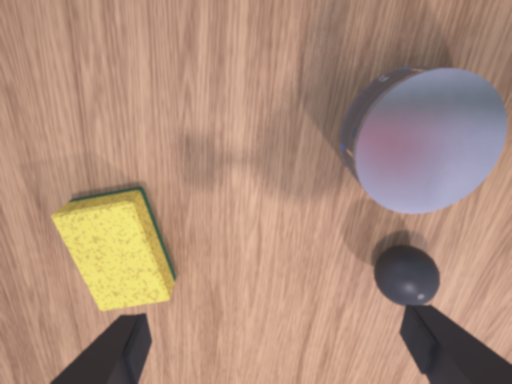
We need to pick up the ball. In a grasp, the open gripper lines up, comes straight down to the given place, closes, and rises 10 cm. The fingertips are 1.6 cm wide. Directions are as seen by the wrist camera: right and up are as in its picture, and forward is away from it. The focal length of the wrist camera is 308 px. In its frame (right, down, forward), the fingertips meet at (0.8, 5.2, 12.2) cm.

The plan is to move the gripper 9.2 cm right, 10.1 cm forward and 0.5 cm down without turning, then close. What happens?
It's held firmly, and lifts cleanly.

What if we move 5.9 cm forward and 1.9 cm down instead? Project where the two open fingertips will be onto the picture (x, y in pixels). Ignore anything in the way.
(184, 315) and (354, 310)
